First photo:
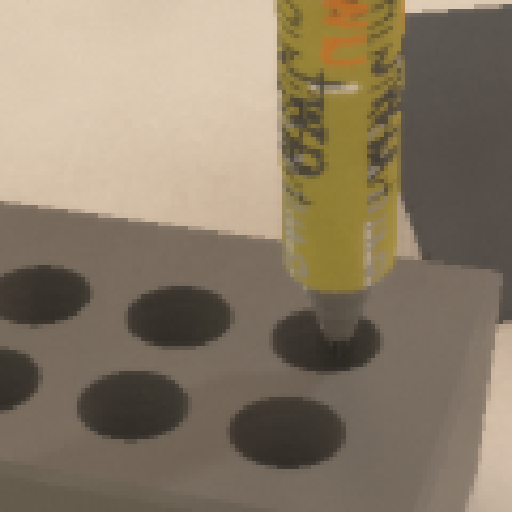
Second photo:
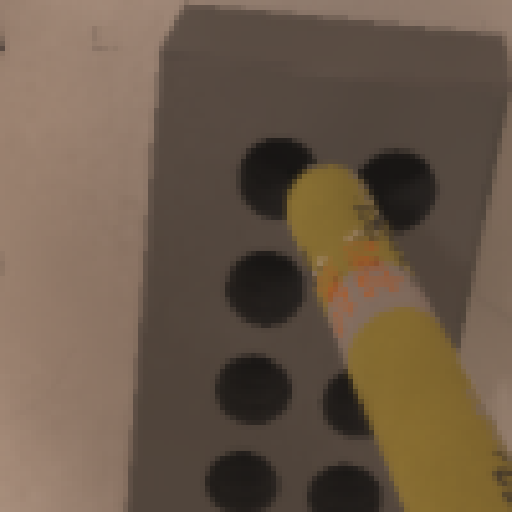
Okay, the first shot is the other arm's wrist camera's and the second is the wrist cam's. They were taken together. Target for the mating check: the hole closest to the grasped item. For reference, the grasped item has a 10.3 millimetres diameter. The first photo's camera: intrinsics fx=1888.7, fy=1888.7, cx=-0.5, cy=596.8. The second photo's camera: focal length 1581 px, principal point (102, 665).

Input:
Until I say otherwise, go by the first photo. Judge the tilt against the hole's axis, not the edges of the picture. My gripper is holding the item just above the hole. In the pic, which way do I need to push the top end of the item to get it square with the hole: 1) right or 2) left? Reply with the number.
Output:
1
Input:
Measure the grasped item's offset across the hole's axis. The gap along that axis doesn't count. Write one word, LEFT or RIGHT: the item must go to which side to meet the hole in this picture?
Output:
LEFT
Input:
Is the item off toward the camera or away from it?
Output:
toward
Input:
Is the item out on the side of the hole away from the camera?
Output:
No
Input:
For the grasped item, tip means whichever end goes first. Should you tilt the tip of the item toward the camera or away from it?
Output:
toward
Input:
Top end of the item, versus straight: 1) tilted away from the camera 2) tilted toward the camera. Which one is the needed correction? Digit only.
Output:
1
